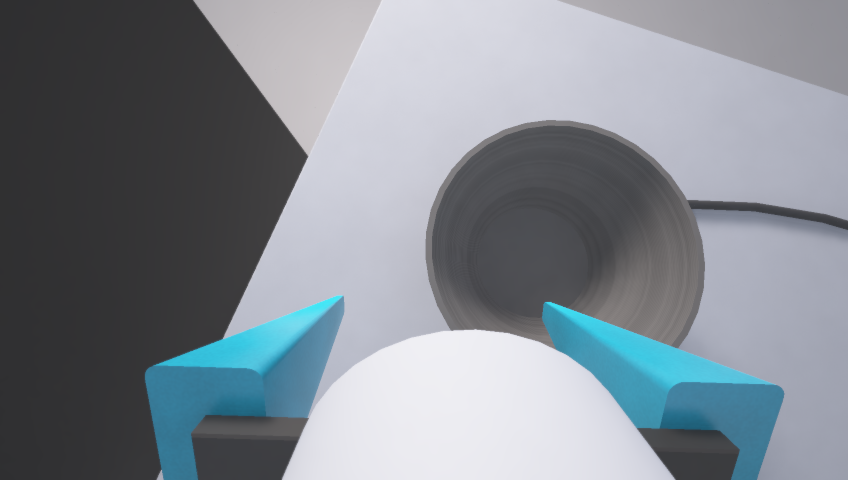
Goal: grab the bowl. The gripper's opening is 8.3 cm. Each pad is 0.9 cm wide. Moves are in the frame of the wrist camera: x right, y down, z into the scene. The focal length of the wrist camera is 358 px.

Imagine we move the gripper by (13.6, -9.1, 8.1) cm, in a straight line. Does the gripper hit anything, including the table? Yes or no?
Yes

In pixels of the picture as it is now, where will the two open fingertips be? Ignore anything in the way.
(583, 139) and (712, 144)

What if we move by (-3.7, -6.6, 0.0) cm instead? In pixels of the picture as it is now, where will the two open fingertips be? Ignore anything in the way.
(254, 144) and (453, 151)

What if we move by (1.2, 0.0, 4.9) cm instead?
(385, 288) and (534, 292)

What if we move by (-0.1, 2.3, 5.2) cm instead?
(364, 327) and (511, 332)

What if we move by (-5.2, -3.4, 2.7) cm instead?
(250, 225) and (418, 231)
